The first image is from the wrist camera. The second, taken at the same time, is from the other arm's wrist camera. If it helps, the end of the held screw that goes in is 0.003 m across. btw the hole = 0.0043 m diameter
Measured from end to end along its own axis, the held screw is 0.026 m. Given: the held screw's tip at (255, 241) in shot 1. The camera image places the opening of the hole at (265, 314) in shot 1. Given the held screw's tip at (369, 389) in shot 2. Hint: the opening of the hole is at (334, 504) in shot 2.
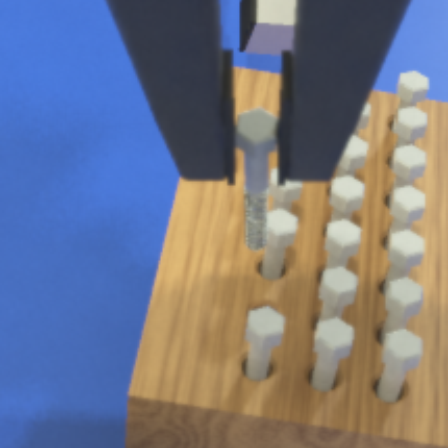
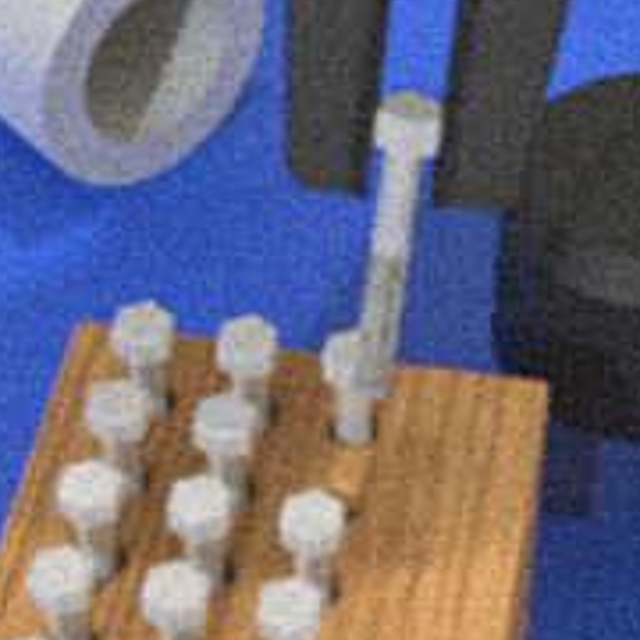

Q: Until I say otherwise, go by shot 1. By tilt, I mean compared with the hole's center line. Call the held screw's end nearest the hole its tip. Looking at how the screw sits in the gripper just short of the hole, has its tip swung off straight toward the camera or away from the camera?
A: Its tip has swung 13° away from the camera.

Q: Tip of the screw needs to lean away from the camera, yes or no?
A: No
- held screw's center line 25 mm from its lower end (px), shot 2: (410, 116)
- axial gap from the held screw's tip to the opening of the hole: 14.7 mm
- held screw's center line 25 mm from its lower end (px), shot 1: (256, 128)
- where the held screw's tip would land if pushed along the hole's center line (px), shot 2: (369, 507)
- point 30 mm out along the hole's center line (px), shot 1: (294, 160)
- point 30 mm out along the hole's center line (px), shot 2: (330, 248)

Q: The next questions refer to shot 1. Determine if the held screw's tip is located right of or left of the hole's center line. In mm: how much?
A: left, 3.0 mm

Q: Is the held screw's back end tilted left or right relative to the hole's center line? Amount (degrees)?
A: left, 4 degrees

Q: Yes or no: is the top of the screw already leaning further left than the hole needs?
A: yes
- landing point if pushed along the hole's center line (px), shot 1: (244, 311)
